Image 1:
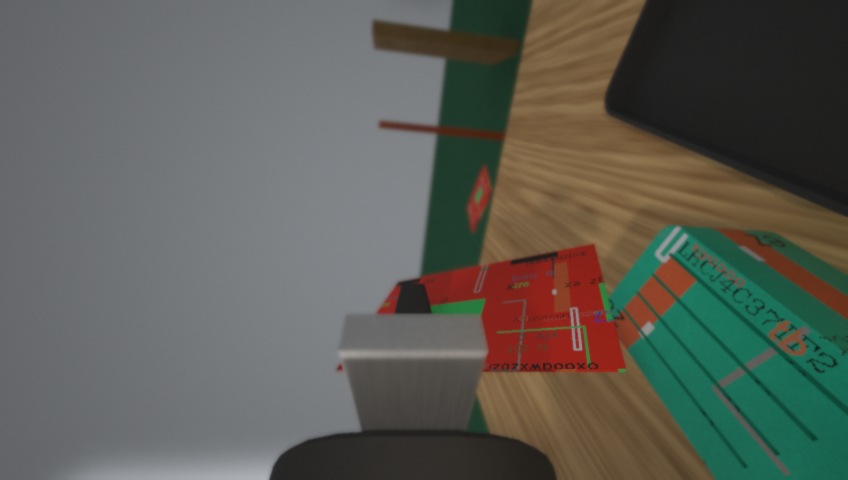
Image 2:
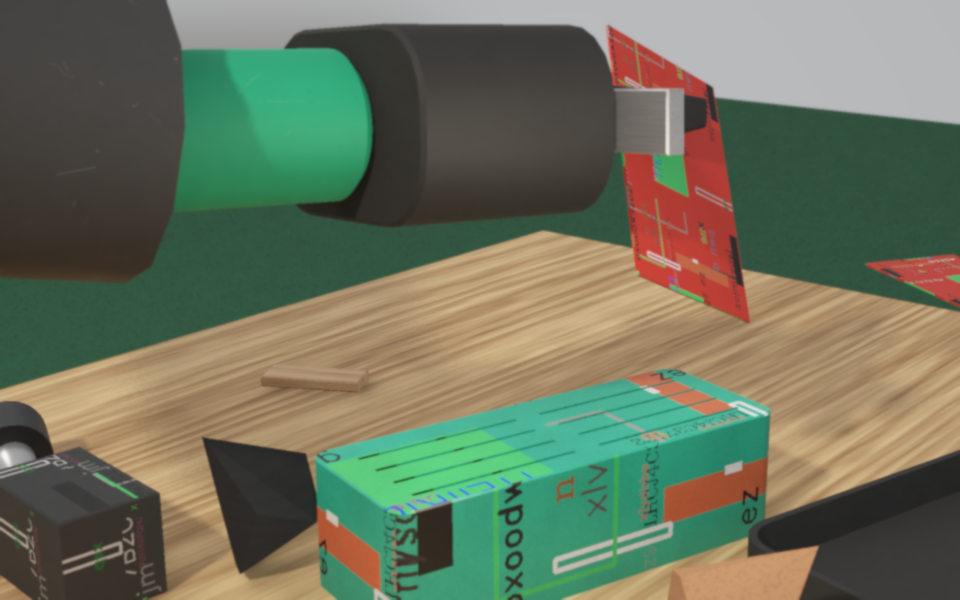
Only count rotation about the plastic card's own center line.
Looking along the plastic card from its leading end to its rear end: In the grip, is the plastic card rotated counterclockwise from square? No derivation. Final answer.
no
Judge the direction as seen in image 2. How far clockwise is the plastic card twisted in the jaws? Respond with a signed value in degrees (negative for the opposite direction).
9
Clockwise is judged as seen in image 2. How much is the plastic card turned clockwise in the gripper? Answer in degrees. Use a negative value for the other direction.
9
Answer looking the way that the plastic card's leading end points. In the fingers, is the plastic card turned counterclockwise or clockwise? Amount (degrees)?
9 degrees counterclockwise
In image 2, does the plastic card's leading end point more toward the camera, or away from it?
toward
